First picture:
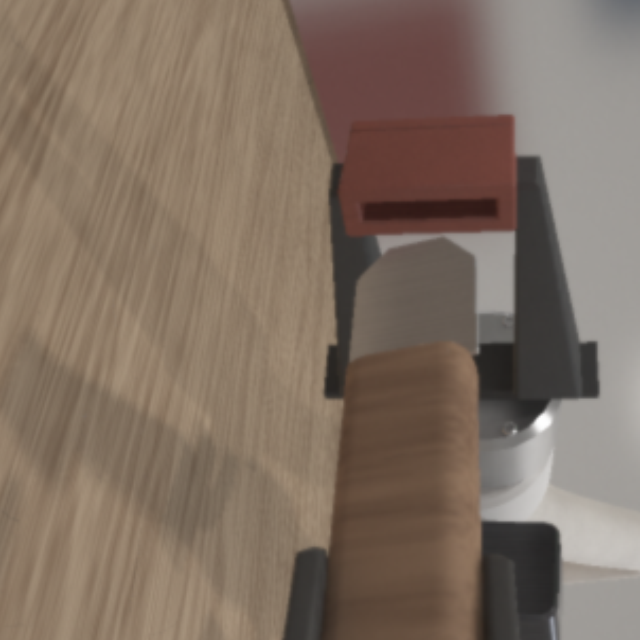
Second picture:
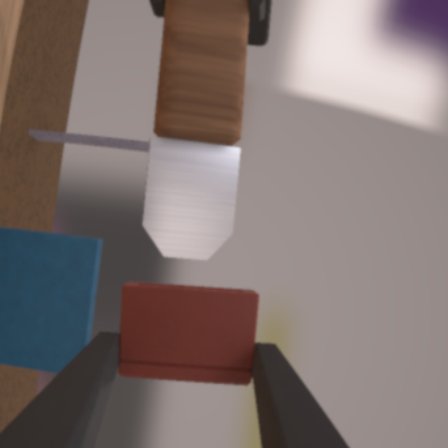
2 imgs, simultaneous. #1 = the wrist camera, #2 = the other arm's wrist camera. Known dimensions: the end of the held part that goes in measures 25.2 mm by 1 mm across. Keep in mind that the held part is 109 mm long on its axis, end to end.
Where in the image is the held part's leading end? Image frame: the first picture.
(416, 243)

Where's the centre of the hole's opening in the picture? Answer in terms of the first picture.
(427, 211)

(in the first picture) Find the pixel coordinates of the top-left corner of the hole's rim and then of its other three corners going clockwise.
(359, 204), (496, 200), (496, 218), (362, 222)

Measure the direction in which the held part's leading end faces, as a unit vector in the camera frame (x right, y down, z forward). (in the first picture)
[0.03, -0.79, 0.61]

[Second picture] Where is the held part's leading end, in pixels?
(185, 258)

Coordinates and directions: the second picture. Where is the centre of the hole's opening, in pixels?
(191, 287)

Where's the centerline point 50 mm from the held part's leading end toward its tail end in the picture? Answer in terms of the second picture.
(201, 82)

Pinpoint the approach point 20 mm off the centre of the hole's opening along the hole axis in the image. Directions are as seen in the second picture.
(195, 216)

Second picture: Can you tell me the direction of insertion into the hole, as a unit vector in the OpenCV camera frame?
[-0.05, 0.99, 0.15]

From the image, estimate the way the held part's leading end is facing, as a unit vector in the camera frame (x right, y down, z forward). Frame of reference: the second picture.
[-0.09, 0.98, 0.18]

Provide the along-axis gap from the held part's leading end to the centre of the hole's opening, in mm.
8.1 mm

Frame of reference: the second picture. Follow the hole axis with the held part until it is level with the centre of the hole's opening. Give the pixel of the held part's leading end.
(183, 287)

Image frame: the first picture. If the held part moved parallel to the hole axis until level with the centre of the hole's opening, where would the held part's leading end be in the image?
(419, 218)

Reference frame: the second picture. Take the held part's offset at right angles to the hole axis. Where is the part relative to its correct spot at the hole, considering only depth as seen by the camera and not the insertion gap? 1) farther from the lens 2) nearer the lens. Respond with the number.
2

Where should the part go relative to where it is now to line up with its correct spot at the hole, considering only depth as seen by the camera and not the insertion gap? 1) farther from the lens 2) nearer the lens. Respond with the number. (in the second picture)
1

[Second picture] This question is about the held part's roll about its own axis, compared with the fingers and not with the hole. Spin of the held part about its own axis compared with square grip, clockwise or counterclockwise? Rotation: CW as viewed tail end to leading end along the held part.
Counterclockwise

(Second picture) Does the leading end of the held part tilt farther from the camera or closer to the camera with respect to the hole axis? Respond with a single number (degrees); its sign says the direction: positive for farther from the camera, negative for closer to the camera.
1.7

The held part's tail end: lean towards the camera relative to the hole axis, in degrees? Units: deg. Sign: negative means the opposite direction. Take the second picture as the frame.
1.7

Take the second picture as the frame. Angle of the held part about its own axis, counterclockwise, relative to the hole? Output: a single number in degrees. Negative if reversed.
12.6

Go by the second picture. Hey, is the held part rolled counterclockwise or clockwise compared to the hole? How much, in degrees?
Counterclockwise, 12.6°
